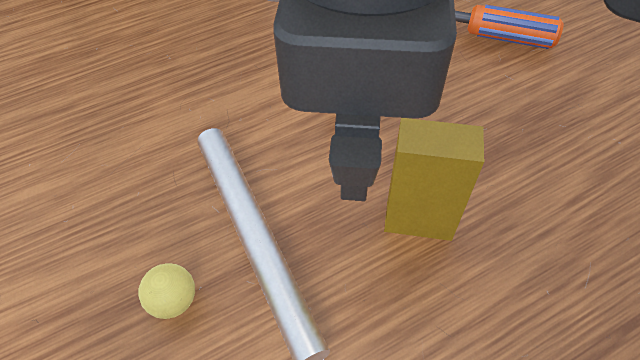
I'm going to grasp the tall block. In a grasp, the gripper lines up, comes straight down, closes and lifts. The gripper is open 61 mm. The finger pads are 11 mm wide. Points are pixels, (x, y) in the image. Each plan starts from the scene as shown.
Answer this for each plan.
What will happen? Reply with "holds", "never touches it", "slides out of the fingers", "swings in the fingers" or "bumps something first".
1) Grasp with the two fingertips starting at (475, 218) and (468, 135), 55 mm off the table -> holds
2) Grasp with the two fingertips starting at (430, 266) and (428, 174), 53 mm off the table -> bumps something first
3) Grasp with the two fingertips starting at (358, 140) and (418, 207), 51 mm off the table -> slides out of the fingers
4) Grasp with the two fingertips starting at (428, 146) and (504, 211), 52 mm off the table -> slides out of the fingers
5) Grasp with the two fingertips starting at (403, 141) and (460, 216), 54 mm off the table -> holds
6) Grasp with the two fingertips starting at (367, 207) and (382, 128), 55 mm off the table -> never touches it
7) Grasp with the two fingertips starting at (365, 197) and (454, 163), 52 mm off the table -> bumps something first
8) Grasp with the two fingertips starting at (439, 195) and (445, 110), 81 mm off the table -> holds
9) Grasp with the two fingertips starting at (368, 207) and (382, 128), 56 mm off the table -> never touches it
